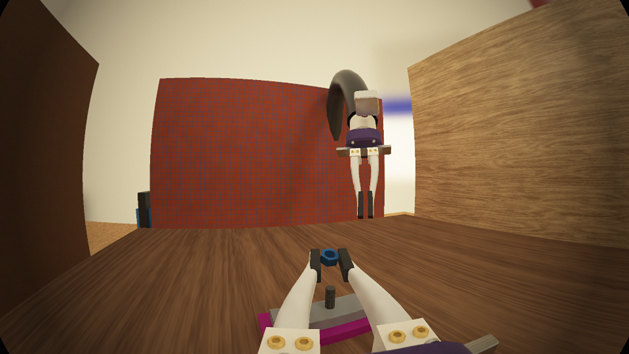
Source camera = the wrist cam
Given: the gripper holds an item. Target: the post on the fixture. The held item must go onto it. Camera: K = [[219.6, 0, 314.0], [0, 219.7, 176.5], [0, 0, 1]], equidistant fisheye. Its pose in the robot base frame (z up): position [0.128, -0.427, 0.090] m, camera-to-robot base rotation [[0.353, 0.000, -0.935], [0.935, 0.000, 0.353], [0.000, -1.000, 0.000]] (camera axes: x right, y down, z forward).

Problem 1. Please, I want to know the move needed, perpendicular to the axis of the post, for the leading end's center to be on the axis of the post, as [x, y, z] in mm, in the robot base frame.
[2.2, 1.2, 0.0]

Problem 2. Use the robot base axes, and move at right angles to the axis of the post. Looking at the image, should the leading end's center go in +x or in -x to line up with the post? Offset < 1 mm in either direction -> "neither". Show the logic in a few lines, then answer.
Move right ≈ 2.0 mm, along [0.42, 0.91, 0.00]
Move away from the camera ≈ -1.5 mm, along [-0.91, 0.42, 0.00]
x: 2.0 × 0.42 + -1.5 × -0.91 = 2.2 mm
Answer: +x

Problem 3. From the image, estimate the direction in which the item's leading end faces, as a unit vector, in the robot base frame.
[-0.35, -0.04, -0.94]

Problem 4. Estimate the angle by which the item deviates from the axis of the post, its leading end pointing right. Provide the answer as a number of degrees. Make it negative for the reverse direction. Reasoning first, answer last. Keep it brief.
Leading end at (328, 261)
10 mm back along its center line: (331, 250)
If it were straight, that would be at (328, 248)
The difference has a component of 2.5 px right
At about 1.38 px/mm, that's 2.5 / 1.38 = 1.8 mm
Its top leans asin(1.8 / 10) = 10° that way, so its leading end points left
Answer: -10

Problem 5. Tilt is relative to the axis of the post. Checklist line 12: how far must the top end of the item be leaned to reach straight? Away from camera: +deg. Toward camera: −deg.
18°

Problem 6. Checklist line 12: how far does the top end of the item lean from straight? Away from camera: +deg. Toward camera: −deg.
-18°

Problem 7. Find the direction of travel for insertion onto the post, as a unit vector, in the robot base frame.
[0.00, 0.00, -1.00]

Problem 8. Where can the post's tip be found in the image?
(330, 287)

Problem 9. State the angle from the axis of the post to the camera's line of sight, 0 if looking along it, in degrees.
61

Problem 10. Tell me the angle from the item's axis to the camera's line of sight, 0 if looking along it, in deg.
51

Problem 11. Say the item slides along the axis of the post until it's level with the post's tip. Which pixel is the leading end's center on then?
(327, 286)
